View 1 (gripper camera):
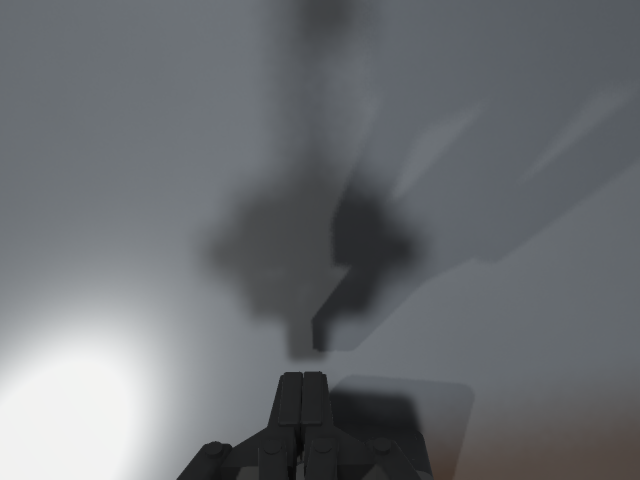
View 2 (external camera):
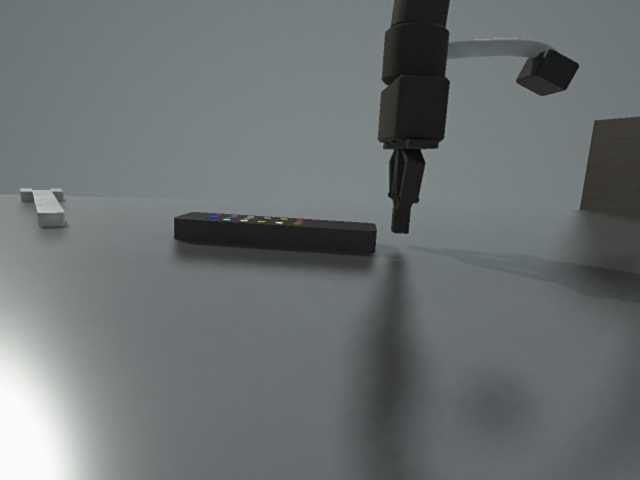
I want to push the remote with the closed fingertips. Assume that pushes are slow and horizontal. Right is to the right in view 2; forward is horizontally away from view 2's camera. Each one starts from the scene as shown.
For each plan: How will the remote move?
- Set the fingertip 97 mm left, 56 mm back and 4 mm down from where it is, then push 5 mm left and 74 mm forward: It slides, and turns counterclockwise by about 35° (seen from above).
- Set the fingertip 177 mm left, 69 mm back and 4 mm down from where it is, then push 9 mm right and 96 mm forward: It slides, and turns clockwise by about 35° (seen from above).
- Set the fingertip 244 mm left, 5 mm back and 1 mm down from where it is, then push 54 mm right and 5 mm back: It slides along with almost no turn.
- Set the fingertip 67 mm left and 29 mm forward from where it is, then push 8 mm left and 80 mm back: It slides, and turns clockwise by about 35° (seen from above).
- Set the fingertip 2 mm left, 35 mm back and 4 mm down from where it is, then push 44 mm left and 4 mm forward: It slides along with almost no turn.
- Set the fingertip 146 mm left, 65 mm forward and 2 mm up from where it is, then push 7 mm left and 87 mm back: It slides, and turns counterclockwise by about 25° (seen from above).
